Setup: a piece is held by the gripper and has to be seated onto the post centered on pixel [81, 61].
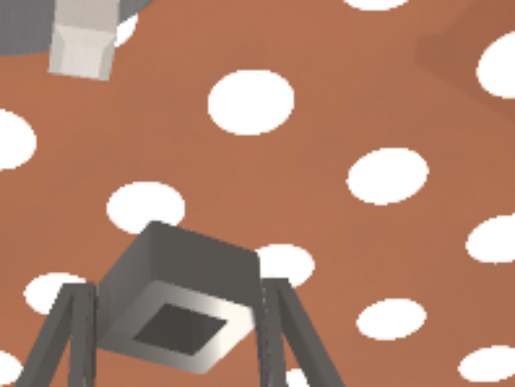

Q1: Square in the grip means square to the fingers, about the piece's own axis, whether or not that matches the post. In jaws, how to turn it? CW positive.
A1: -30°
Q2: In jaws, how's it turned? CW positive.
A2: +30°
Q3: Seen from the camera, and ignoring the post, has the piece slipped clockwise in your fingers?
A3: Yes
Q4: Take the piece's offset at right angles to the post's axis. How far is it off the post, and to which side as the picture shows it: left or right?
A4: 13.9 mm to the right
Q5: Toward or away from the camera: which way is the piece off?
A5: Away from the camera
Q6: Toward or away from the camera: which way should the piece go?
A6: Toward the camera
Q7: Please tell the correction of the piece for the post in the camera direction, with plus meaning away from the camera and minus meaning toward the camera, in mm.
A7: -17.3 mm
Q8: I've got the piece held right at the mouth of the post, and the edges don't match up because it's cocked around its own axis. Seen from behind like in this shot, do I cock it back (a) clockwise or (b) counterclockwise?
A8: b
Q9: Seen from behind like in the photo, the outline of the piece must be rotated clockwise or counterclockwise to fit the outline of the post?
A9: counterclockwise
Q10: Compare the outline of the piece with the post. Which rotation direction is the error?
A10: Clockwise
